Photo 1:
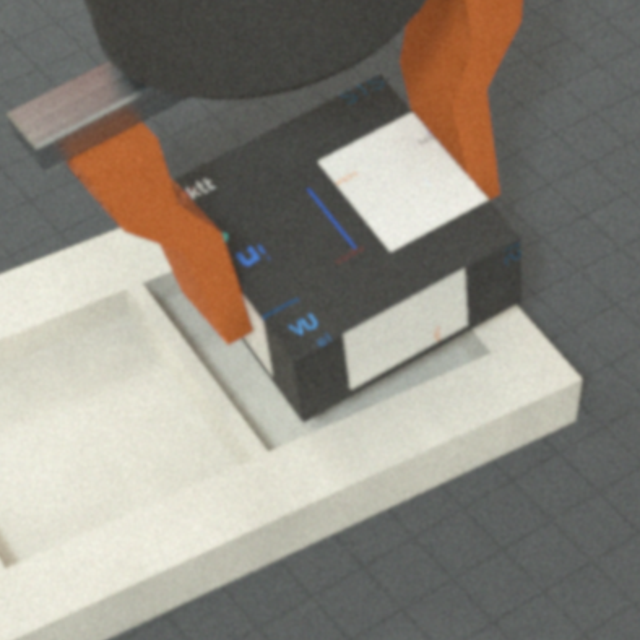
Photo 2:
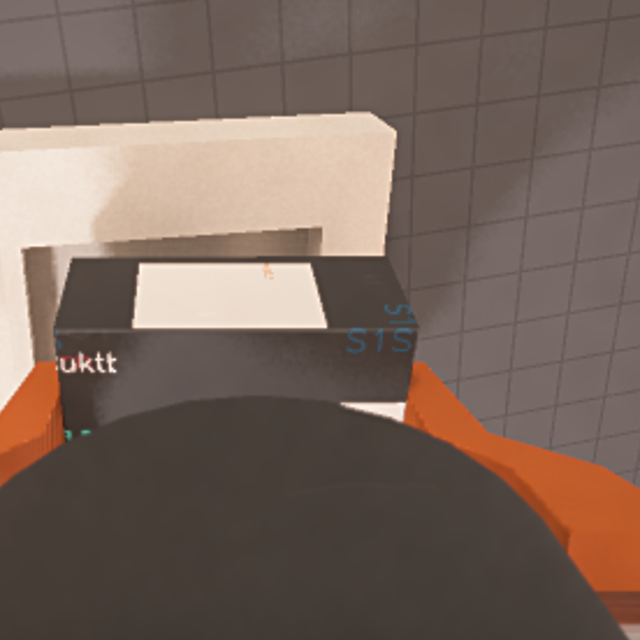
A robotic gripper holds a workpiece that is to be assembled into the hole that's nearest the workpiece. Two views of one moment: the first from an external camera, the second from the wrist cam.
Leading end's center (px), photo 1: [346, 277]
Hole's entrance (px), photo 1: [315, 317]
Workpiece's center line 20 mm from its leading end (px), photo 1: [338, 214]
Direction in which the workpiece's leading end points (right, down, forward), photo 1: [0.06, 0.59, 0.81]
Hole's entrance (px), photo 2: [178, 367]
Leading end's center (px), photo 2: [226, 383]
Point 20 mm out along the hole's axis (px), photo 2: [197, 434]
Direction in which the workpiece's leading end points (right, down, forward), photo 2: [-0.02, -0.51, 0.86]
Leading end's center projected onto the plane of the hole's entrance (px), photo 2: [218, 361]
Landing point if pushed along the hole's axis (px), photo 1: [345, 302]

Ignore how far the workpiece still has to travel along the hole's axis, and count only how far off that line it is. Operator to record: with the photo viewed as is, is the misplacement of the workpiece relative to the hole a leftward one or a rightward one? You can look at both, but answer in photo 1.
Rightward

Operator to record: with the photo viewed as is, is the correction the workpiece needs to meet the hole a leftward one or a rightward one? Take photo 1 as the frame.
Leftward

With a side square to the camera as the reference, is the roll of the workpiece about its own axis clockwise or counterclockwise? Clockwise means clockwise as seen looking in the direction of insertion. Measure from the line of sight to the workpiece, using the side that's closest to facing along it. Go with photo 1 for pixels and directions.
Counterclockwise

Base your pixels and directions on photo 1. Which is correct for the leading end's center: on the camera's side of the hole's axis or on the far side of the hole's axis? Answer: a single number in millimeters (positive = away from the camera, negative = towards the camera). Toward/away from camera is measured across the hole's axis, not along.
4.4

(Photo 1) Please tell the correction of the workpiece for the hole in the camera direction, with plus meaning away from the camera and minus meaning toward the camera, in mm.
-4.4 mm

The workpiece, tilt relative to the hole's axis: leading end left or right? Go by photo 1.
Right

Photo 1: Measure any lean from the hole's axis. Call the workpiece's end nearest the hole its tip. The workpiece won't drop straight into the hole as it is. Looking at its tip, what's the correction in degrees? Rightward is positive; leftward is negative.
-6°

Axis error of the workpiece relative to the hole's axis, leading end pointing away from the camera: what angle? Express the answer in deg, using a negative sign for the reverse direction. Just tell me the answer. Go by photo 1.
8

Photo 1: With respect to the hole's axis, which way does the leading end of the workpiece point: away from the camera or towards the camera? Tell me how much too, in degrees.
Away, 8°
